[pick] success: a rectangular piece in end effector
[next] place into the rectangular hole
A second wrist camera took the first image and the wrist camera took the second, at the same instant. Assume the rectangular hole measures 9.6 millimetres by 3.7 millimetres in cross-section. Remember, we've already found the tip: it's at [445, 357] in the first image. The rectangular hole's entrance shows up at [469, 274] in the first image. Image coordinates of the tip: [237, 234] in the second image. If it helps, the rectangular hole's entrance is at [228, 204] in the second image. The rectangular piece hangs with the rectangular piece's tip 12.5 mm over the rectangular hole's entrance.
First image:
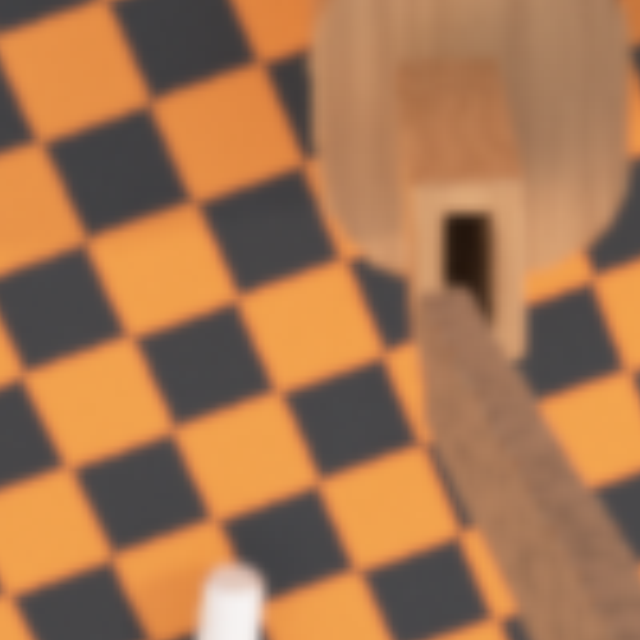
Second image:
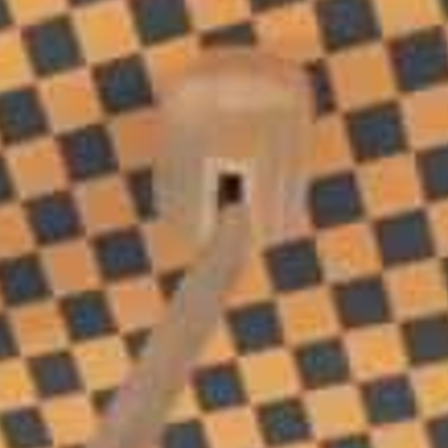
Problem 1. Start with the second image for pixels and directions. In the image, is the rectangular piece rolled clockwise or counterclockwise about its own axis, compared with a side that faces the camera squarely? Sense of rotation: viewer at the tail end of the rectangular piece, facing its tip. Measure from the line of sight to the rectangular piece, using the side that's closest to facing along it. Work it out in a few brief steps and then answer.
Across its tip, its midline runs from [225, 232] to [249, 235]
Square to the camera, that would run from [227, 228] to [248, 240]
So it's rolled about 24° counterclockwise
Answer: Counterclockwise

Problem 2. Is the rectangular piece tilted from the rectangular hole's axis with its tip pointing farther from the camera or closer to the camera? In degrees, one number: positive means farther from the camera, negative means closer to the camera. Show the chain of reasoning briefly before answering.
If it were straight, the rectangular piece would be seen about 20° from end-on
It's seen about 28° from end-on
Its tail end leans 28 - 20 = 8° farther from the camera, so its tip points closer to the camera
Answer: -8

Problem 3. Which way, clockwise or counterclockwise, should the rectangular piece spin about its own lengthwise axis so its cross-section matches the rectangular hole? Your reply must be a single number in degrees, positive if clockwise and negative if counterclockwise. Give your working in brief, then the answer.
Across its tip, its midline runs from [225, 232] to [249, 235]
Matched to the rectangular hole, that would run from [225, 232] to [249, 235]
So it's rolled about 0°
Answer: 0

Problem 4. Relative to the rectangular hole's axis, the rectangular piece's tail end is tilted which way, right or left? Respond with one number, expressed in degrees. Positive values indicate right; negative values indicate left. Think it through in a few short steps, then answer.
Tip at [237, 234]
50 mm back along its center line: [134, 424]
If it were straight, that would be at [199, 391]
The difference has a component of 55.7 px left
At about 9.16 px/mm, that's 55.7 / 9.16 = 6.1 mm
Its tail end leans asin(6.1 / 50) = 7° that way, so its tip points right
Answer: -7

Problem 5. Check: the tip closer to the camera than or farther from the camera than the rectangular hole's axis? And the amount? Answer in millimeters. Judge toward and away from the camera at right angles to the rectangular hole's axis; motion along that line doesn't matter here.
Closer, 0.5 mm

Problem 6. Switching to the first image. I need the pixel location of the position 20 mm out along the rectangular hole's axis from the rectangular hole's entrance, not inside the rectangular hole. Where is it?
[488, 409]

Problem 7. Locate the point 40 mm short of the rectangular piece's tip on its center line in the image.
[595, 626]

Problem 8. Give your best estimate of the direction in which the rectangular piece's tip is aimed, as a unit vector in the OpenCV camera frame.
[-0.28, -0.25, 0.93]

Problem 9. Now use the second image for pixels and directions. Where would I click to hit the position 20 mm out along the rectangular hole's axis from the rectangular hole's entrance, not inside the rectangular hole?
[215, 252]

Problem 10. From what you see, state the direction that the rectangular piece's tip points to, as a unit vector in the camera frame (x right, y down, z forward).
[0.33, -0.48, 0.81]

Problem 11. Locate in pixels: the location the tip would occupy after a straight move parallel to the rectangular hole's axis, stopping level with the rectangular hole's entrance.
[244, 205]

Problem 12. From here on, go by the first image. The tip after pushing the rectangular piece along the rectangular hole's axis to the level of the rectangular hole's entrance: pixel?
[435, 276]

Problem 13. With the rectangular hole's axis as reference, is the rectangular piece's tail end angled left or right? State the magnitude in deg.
Right, 9°

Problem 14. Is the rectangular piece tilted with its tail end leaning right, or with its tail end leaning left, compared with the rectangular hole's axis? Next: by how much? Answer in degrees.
Right, 9°
